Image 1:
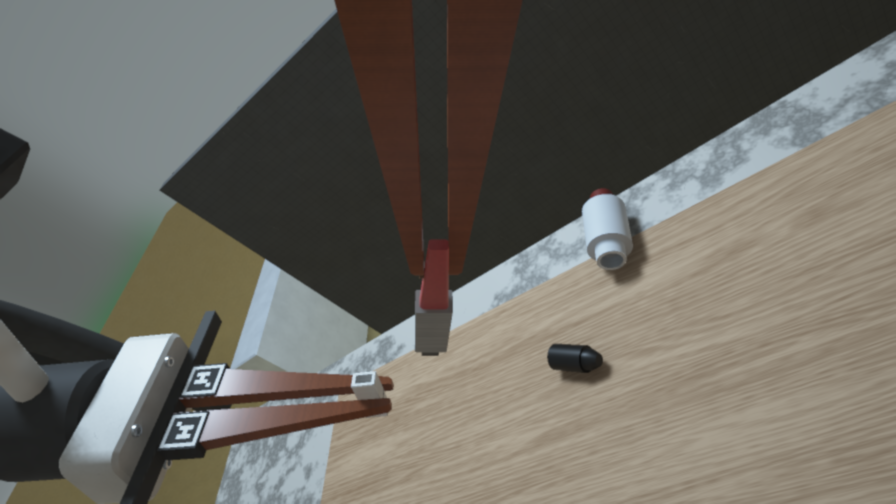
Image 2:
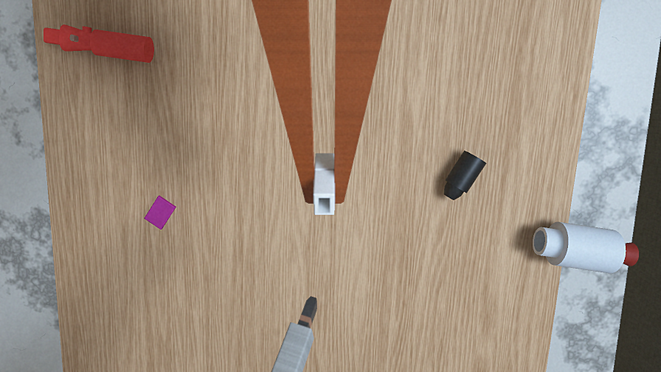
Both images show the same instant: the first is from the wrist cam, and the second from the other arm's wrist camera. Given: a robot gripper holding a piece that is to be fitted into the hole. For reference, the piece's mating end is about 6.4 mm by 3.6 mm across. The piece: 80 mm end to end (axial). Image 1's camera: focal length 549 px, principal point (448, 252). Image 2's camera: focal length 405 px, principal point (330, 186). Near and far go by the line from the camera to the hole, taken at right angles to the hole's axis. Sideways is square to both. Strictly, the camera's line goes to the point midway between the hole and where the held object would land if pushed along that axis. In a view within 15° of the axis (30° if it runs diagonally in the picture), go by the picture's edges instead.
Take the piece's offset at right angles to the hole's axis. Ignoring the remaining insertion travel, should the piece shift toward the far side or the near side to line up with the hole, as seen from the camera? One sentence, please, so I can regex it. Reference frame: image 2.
It should shift toward the near side.
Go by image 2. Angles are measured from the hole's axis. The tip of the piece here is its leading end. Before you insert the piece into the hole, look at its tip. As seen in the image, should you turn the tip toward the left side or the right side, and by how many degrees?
The left side, 18 degrees
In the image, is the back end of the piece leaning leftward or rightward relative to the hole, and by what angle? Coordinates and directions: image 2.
Leftward, 18°
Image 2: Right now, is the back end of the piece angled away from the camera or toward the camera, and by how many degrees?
Away from the camera, 14 degrees
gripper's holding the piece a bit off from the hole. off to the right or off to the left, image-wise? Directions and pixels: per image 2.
to the left
